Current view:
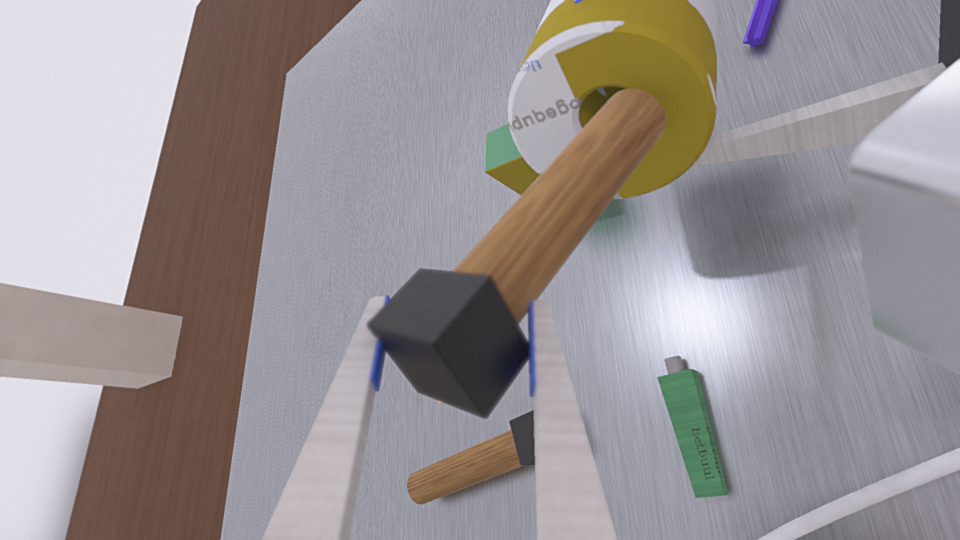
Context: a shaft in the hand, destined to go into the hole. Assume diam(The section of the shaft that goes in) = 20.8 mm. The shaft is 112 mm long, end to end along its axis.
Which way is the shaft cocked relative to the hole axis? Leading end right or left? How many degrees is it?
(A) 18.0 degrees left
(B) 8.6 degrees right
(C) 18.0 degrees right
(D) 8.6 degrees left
C

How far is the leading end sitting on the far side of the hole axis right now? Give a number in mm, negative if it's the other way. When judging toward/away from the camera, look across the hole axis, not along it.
-8.2

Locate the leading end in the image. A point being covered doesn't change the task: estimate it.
[634, 118]

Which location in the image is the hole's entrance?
[609, 118]

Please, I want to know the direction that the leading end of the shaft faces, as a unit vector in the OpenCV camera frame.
[0.58, -0.65, 0.49]

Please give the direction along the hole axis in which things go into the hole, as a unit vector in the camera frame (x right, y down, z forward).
[0.30, -0.76, 0.58]

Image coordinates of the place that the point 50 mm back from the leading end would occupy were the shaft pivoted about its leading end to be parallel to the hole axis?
[615, 223]

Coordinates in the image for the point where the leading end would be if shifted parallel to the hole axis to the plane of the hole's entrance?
[637, 101]
